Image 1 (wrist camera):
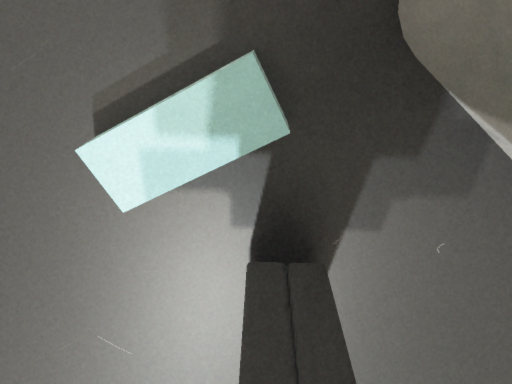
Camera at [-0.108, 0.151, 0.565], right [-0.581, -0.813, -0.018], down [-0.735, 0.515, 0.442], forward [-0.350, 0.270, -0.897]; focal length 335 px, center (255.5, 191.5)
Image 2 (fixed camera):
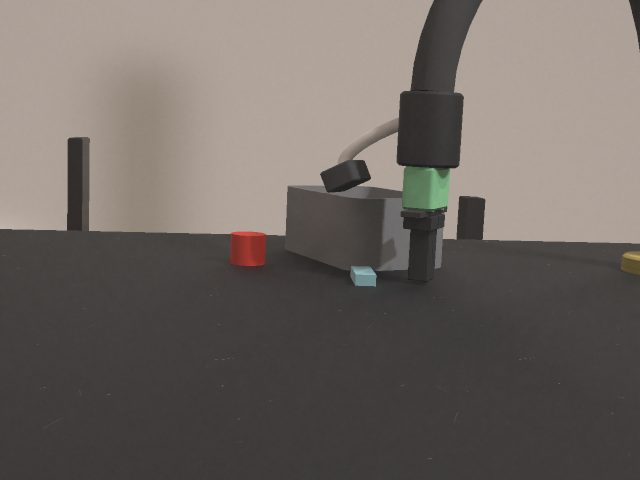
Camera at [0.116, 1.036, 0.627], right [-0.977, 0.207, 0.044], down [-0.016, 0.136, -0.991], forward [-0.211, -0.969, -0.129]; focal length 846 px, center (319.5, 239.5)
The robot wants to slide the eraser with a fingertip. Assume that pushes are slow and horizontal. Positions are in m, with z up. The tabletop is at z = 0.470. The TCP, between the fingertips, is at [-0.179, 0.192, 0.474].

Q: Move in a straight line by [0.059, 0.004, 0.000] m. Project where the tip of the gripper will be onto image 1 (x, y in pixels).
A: [162, 161]

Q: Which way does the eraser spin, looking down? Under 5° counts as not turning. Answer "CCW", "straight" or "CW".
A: CW
